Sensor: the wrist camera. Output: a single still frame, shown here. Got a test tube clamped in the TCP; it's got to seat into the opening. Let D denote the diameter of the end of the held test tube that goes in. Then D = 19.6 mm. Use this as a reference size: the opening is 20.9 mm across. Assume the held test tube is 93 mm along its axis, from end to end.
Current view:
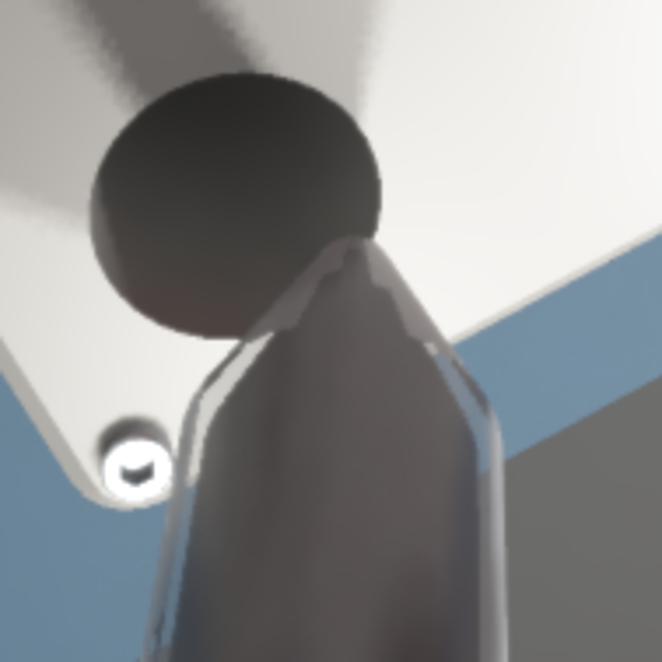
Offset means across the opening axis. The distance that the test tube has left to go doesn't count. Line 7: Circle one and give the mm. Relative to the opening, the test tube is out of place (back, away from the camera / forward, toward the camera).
Back, away from the camera, 2.0 mm
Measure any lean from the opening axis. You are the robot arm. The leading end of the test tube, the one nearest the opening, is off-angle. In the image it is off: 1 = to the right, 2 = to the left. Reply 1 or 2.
1
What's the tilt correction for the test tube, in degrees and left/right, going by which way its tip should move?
12° left
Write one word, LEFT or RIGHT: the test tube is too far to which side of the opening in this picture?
RIGHT
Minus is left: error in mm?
7.1 mm
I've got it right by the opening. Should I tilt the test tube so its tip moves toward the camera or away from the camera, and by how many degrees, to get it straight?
Tip away from the camera, 6°
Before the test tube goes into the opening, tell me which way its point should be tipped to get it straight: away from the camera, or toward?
Away
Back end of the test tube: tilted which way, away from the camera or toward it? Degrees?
Away from the camera, 6°
